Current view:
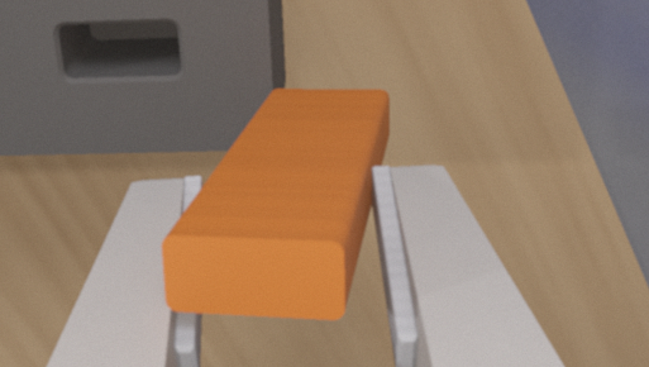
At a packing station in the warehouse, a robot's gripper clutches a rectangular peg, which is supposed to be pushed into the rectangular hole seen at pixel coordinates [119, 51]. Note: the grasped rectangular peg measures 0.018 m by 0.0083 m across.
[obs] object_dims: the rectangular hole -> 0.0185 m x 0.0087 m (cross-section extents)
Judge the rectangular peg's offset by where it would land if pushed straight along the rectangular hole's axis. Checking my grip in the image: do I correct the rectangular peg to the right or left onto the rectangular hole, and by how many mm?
Left, 33.4 mm
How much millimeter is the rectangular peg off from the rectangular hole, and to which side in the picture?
33.4 mm to the right
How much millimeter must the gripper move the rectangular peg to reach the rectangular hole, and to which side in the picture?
33.4 mm to the left
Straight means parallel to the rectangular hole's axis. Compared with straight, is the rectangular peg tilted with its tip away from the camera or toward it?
It's tilted with its tip away from the camera.
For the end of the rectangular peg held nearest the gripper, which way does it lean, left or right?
left
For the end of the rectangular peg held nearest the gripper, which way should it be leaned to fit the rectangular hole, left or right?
right
